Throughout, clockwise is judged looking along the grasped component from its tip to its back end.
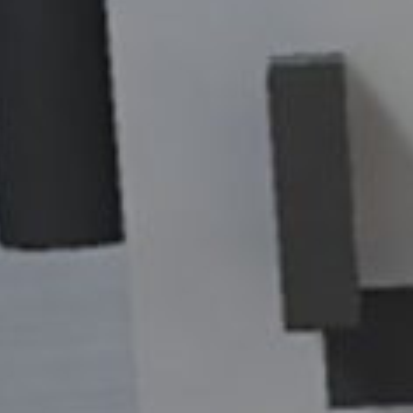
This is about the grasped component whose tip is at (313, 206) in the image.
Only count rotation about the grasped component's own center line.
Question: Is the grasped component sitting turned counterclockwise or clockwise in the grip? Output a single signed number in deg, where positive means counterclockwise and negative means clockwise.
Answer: 0
